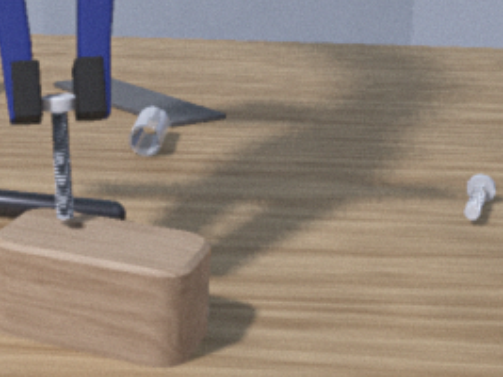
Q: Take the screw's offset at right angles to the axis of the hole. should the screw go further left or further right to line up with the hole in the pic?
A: further right
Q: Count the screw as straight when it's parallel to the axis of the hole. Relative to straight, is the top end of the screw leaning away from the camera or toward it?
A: It leans 6 degrees away from the camera.
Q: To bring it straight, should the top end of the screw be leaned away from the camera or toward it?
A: Lean it 6 degrees toward the camera.
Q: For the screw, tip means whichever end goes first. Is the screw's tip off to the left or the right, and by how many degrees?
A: The right, 5°
